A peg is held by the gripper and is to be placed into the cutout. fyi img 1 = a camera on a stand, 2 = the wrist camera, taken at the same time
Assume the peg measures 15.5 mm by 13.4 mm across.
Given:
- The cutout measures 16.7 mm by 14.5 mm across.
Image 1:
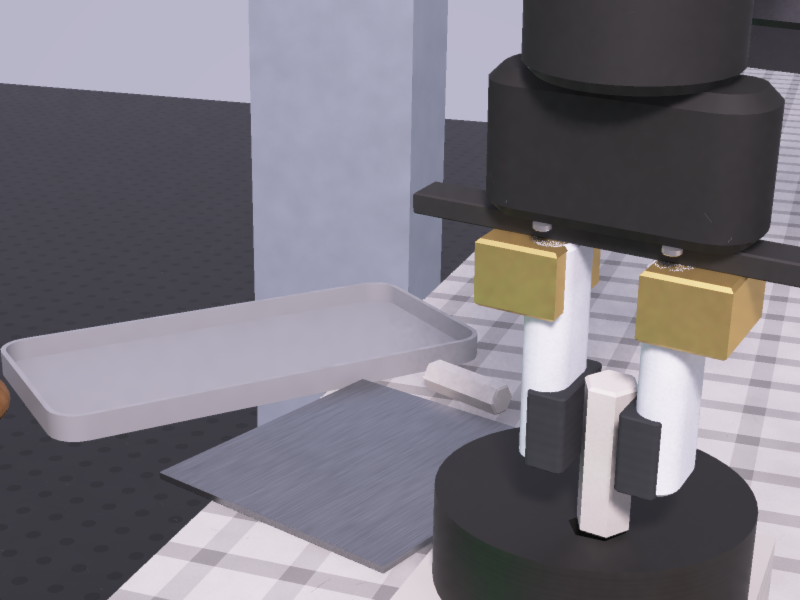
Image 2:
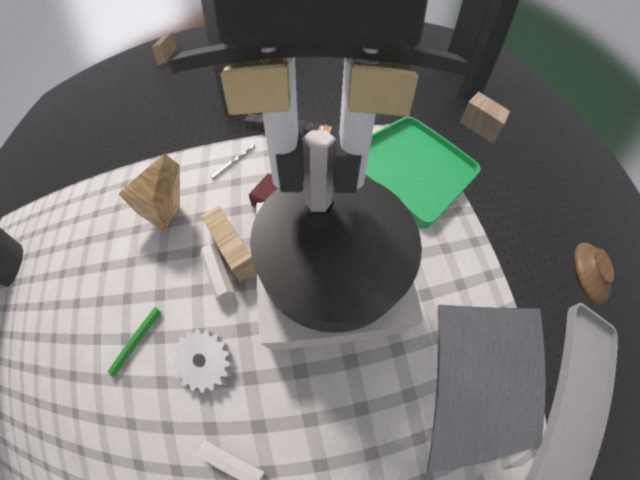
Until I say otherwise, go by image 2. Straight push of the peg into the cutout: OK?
Not yet. Tilt the peg's back end 5° closer to the camera, pivoting on its bottom. Turn it 7° counterclockwise, as seen from its back end. Shift the peg 1 mm right and 1 mm farther from the camera. Then guide it straight in.
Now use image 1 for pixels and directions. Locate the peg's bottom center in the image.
(602, 524)
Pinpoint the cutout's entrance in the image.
(597, 526)
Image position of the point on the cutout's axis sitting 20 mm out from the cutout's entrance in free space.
(601, 461)
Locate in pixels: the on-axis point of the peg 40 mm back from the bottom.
(610, 397)
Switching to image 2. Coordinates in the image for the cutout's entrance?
(320, 203)
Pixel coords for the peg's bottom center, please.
(318, 203)
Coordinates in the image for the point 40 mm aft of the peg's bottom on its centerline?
(318, 146)
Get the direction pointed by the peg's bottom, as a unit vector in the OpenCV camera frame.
[-0.01, 0.56, 0.83]
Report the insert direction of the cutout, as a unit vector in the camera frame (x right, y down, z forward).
[-0.03, 0.49, 0.87]
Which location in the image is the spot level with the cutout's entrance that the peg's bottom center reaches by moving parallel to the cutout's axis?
(318, 204)
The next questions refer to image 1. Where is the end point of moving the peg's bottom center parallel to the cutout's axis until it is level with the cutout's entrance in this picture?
(602, 526)
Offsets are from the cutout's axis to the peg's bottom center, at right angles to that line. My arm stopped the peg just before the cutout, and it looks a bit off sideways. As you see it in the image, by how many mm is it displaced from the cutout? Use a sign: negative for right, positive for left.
-1 mm
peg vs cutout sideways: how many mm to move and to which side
1 mm, left
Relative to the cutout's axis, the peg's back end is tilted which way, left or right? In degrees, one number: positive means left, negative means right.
0
